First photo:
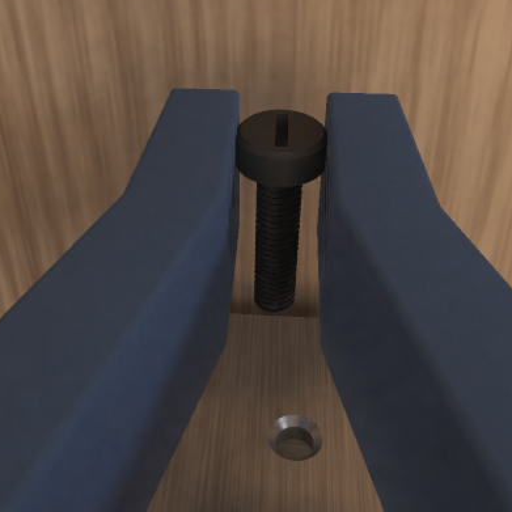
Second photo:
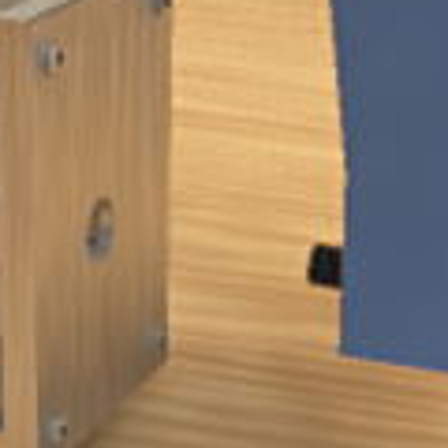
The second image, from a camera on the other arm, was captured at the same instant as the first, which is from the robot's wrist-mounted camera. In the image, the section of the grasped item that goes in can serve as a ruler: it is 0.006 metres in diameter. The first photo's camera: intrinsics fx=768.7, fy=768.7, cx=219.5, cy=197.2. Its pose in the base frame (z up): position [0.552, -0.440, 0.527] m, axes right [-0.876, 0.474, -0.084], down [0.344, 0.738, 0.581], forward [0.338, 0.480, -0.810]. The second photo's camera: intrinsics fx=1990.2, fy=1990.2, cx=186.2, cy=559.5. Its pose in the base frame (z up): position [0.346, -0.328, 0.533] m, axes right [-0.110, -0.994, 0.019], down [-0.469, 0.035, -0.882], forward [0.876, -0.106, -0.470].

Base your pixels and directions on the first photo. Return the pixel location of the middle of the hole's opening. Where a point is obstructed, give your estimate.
(295, 437)

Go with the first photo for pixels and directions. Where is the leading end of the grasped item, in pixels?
(274, 300)

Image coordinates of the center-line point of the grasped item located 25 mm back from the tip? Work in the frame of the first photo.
(280, 153)

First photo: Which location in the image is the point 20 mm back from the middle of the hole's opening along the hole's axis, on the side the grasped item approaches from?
(301, 351)

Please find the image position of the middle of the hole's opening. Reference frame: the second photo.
(100, 230)

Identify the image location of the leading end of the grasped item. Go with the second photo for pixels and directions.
(313, 264)

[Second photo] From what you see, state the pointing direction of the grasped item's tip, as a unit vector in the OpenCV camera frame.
[-0.93, -0.19, 0.32]

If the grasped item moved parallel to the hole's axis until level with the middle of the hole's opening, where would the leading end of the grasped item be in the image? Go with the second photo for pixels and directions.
(113, 234)

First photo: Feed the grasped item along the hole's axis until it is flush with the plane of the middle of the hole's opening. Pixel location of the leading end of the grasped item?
(269, 426)

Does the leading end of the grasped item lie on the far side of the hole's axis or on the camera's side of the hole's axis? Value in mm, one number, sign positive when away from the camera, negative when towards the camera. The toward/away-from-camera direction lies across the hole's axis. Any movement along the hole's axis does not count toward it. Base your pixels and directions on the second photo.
4.7

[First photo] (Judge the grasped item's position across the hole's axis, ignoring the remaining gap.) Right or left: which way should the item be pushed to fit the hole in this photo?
It should be pushed to the right.

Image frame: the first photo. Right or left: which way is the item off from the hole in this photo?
It's off to the left.
